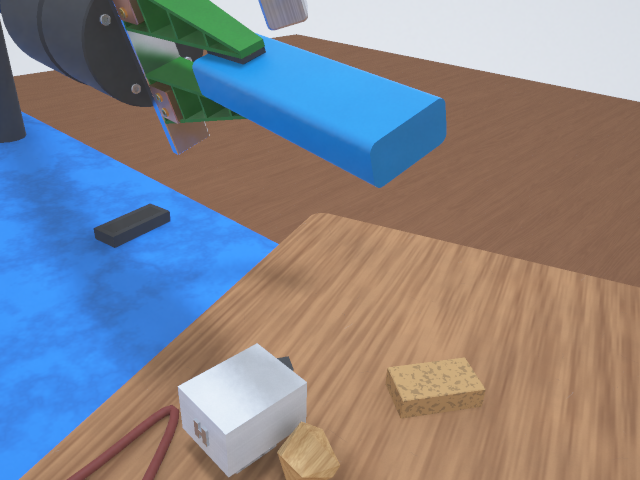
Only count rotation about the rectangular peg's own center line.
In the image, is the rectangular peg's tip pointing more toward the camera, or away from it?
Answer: toward
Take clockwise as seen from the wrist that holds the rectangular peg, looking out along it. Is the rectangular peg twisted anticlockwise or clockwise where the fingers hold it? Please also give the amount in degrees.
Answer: 1 degree clockwise
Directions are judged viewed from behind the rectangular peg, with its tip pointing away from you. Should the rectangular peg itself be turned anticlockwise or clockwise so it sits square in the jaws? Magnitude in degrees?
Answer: 1 degree anticlockwise
